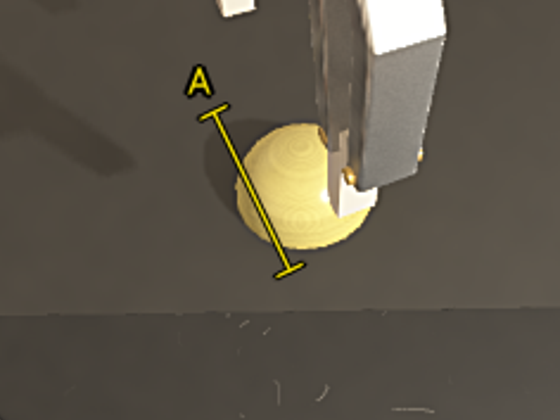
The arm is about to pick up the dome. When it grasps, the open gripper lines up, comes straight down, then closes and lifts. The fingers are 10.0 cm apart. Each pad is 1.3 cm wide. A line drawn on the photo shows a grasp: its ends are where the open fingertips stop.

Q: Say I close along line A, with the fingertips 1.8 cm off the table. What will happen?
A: It slips out as the fingers close.
